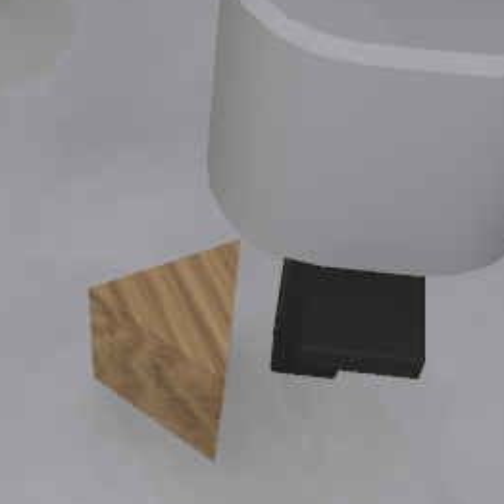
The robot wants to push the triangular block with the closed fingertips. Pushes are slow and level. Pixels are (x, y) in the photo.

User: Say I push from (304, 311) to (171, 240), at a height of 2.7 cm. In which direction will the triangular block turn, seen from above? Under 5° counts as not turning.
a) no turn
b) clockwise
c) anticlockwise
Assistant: c
